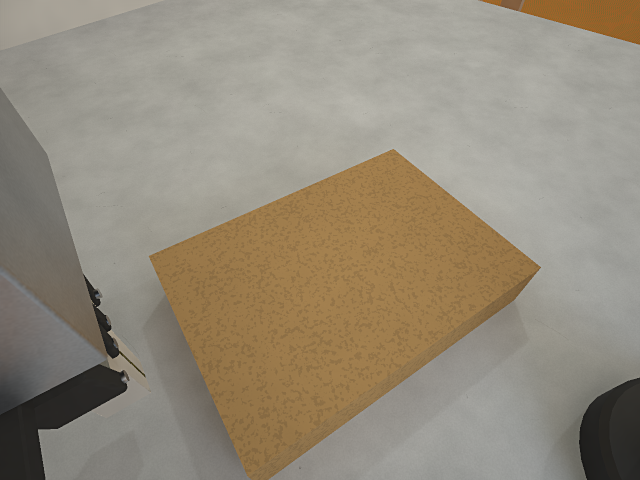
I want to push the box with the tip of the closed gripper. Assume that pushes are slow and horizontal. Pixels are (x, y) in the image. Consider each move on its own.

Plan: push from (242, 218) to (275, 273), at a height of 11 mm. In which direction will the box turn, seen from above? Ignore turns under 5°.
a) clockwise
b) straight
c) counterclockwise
c

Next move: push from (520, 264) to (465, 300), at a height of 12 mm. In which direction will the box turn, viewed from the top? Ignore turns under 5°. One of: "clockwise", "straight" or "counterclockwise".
clockwise

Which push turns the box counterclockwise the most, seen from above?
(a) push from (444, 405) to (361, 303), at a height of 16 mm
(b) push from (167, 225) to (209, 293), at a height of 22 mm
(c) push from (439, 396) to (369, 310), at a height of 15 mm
(b)

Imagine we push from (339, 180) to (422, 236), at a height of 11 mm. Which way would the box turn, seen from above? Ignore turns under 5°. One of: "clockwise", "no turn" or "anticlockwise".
clockwise

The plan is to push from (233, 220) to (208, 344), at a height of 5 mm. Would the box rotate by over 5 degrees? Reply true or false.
true

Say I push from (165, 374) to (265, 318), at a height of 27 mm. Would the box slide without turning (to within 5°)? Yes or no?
Yes

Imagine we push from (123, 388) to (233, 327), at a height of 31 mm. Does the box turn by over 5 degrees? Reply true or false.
false

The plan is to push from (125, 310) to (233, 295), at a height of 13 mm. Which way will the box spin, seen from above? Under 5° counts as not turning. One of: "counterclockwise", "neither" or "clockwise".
neither

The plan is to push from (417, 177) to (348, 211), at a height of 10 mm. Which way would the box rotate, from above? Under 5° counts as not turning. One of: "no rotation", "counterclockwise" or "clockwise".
counterclockwise

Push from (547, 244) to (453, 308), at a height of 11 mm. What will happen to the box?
It slides, and turns clockwise by about 10° (seen from above).

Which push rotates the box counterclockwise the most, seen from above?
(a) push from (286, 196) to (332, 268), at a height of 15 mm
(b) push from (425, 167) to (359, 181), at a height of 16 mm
(b)
